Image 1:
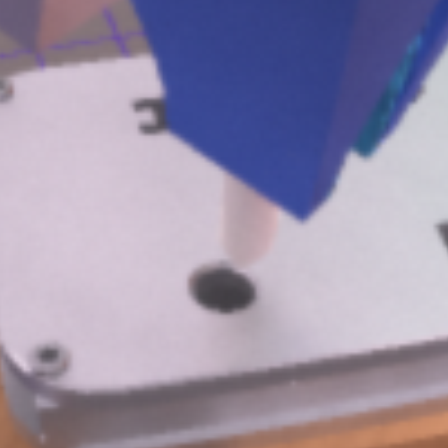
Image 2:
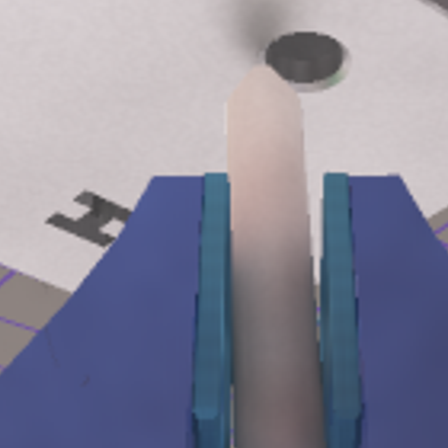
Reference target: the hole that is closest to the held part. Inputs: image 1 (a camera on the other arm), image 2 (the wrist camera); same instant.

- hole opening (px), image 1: (224,286)
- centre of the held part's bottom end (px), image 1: (242,260)
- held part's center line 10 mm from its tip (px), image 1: (250,205)
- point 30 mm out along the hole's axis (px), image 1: (234,92)
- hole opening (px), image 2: (304,63)
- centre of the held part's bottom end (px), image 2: (261,74)
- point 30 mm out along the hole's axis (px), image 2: (309,335)
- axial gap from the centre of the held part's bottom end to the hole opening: 1.3 mm
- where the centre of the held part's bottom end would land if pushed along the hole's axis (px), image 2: (262,64)
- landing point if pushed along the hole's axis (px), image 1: (242,267)

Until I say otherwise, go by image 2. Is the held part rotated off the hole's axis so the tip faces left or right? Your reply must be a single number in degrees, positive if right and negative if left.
-2

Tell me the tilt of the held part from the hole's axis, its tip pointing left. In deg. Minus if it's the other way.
2

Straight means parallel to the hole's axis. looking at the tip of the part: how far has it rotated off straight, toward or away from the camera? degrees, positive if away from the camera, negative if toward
+5°

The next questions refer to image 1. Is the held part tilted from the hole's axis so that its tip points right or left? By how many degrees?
left, 3°

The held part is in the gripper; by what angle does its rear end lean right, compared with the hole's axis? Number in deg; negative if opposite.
3

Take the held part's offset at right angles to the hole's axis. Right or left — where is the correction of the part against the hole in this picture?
Left

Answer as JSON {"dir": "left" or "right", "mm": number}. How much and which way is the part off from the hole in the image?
{"dir": "right", "mm": 2.1}
